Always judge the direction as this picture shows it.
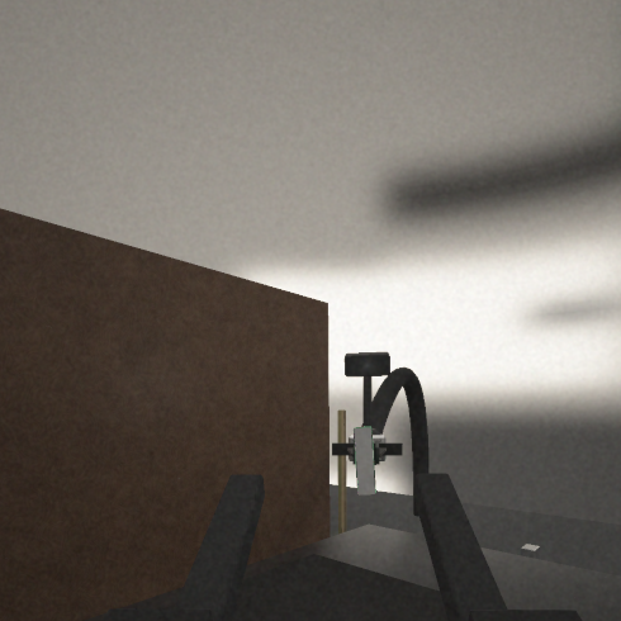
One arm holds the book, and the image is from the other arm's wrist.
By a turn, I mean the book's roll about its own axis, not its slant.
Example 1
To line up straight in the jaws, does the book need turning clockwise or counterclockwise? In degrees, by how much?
clockwise, 4°
